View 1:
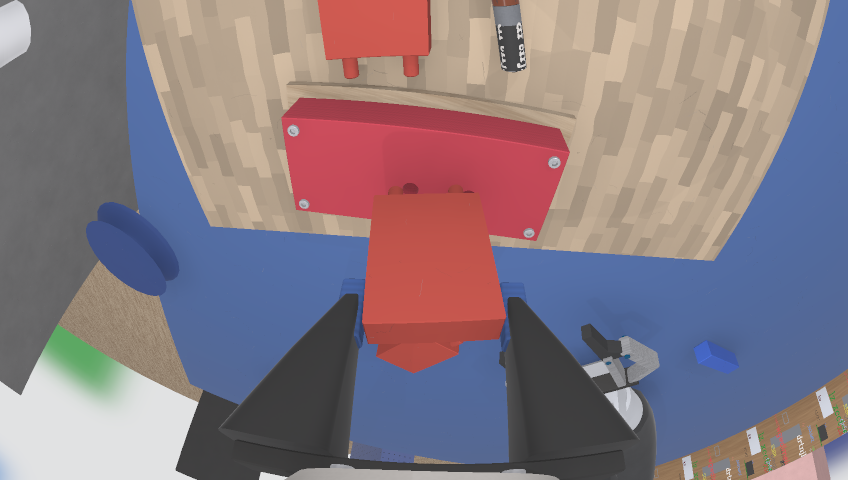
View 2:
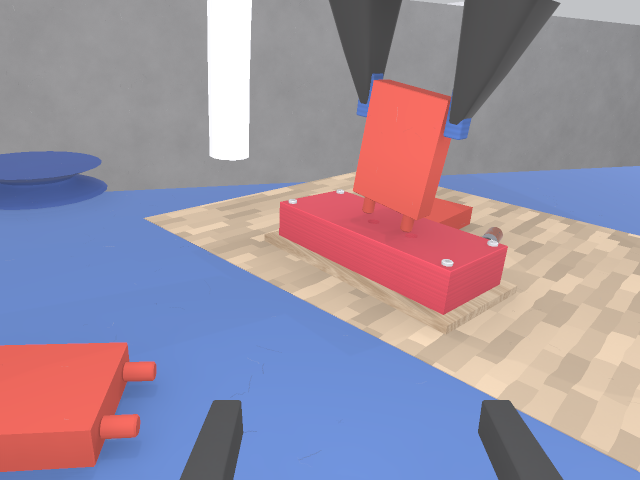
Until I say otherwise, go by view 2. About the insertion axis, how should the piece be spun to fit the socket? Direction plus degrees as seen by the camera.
CW 5°
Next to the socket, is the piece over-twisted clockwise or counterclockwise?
counterclockwise
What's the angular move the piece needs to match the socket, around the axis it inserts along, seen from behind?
5 degrees clockwise
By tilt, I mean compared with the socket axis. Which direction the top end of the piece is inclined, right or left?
It is inclined to the right.
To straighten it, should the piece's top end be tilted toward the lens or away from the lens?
Away from the lens, 5 degrees.
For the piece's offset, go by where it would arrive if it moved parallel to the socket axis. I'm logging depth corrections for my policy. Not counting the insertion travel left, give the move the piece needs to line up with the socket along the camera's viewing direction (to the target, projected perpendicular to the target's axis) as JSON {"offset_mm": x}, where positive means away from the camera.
{"offset_mm": -5.5}
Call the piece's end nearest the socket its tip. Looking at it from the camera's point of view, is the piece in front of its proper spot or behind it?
behind
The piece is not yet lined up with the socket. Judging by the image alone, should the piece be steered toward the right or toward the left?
Toward the right
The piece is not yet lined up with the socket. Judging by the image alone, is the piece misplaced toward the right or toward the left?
Toward the left
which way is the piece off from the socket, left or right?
left
